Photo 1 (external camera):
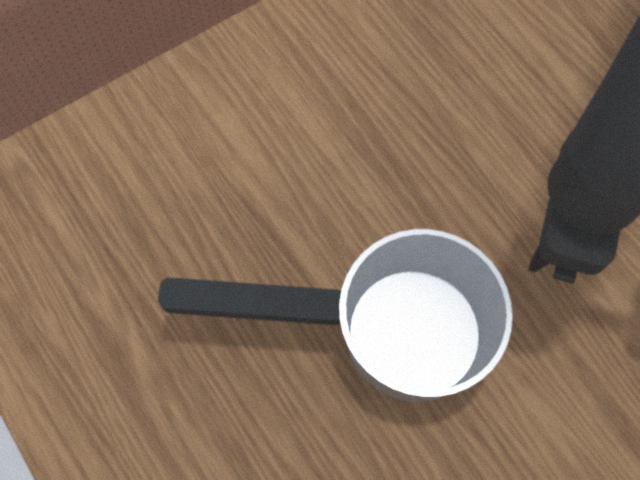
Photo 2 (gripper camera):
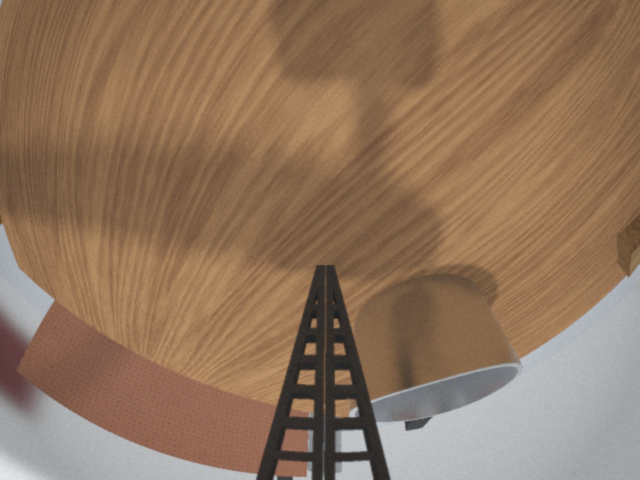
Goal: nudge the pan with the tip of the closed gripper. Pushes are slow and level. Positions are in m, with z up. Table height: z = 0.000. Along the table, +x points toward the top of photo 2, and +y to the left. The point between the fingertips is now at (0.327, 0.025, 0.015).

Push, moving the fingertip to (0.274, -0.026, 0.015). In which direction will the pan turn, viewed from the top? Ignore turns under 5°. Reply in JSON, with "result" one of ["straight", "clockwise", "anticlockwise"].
{"result": "straight"}
